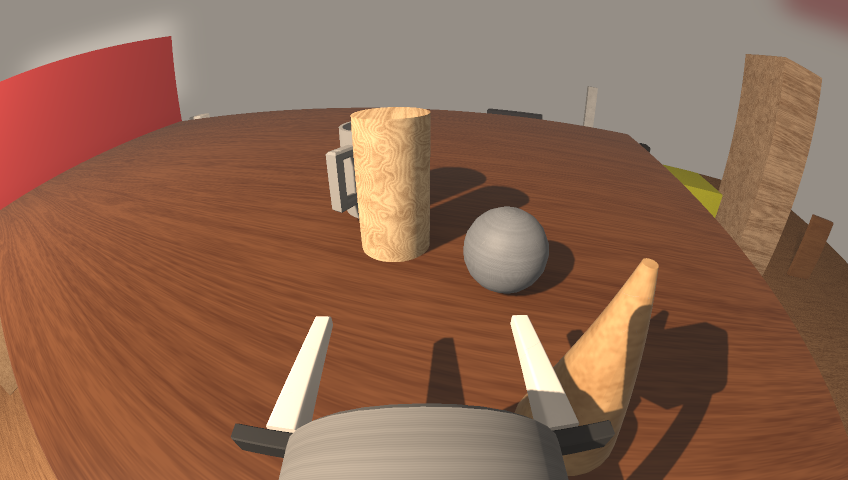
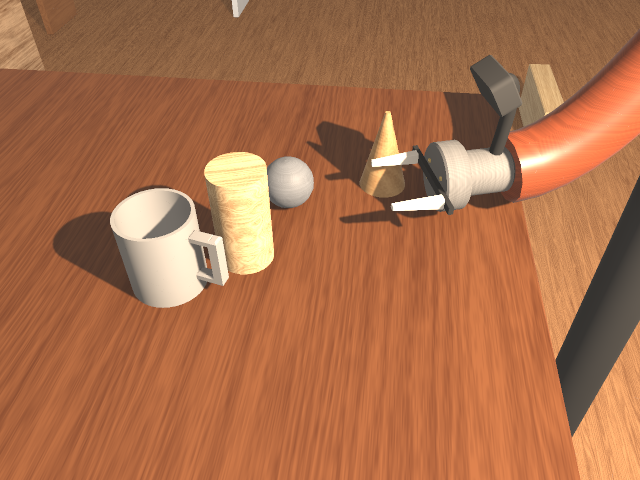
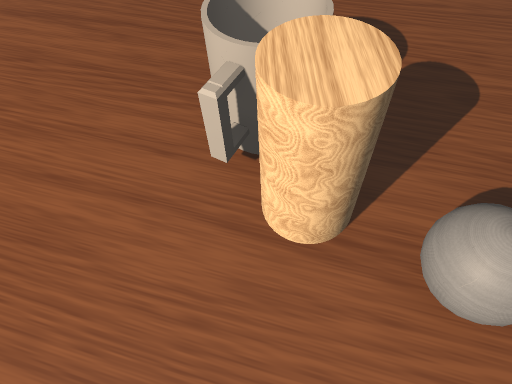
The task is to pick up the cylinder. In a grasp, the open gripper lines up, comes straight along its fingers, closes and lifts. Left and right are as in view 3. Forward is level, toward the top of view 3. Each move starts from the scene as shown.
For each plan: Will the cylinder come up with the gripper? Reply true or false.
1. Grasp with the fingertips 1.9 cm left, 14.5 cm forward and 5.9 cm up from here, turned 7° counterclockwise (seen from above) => false
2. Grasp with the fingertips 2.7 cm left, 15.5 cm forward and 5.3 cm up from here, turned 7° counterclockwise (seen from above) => true
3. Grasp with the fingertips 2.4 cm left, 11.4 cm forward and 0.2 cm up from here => false
